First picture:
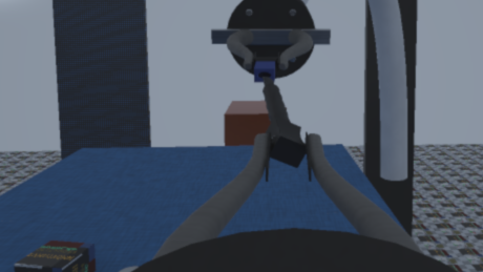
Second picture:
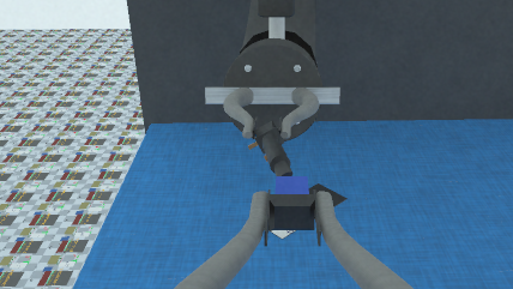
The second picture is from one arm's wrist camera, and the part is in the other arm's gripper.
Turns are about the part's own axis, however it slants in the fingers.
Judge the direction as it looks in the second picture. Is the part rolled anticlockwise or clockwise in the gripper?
Anticlockwise
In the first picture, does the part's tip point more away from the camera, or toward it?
Away
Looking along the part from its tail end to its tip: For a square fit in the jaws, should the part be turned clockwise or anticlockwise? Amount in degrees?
Anticlockwise, 28°
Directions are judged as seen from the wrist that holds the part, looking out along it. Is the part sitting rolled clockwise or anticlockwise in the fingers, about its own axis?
Clockwise
